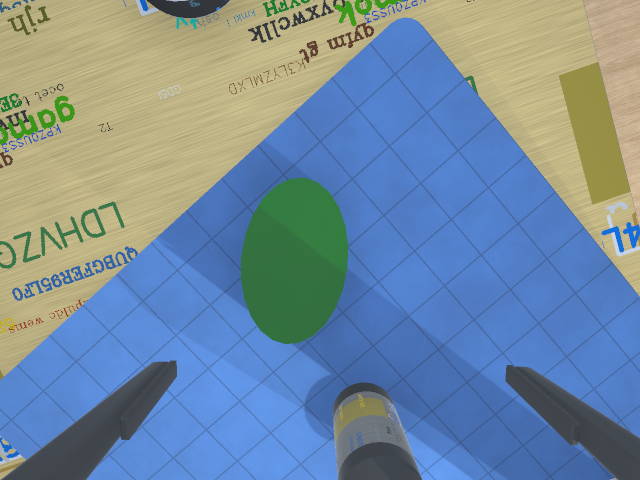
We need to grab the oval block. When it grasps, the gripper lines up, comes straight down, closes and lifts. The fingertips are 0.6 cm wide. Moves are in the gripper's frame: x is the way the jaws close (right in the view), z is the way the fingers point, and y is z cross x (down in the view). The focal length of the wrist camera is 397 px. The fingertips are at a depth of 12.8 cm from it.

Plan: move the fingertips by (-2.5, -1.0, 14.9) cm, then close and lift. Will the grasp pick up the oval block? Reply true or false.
true

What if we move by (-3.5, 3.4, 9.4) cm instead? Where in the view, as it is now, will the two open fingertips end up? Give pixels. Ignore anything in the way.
(172, 353) and (360, 356)

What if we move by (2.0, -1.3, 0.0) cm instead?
(238, 331) and (568, 336)

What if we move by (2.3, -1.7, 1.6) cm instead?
(257, 303) and (551, 308)

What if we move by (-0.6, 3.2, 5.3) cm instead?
(205, 383) and (434, 386)
